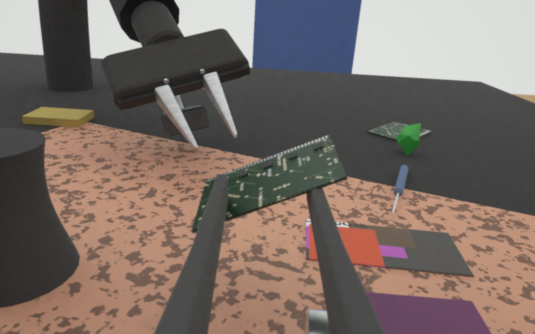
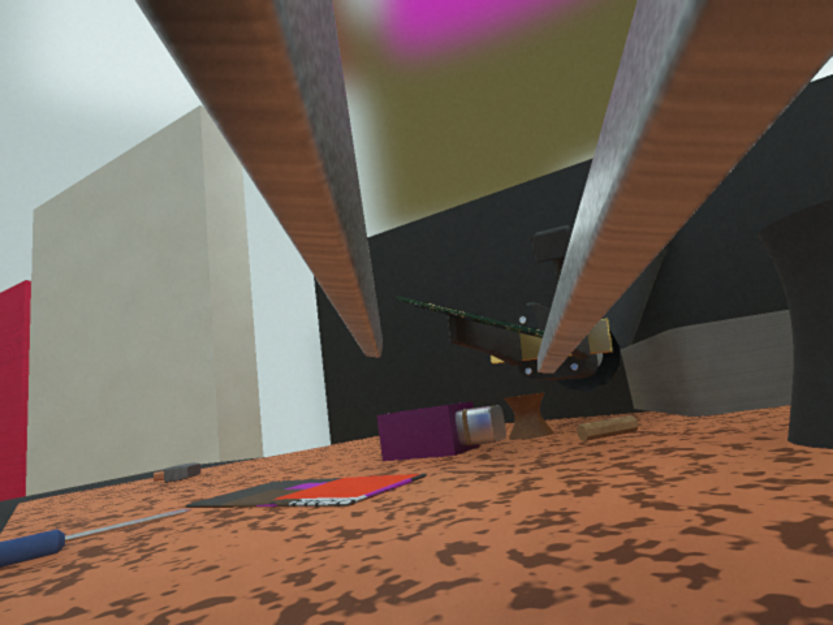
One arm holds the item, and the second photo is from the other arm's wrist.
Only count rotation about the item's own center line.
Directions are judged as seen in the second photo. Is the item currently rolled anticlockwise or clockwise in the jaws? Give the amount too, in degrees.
clockwise, 21 deg

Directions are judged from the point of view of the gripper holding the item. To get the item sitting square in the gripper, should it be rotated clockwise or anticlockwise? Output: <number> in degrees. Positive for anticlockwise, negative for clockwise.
-21

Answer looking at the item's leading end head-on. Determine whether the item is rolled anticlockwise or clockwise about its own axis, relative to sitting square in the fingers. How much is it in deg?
clockwise, 21 deg

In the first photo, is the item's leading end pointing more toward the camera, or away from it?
away
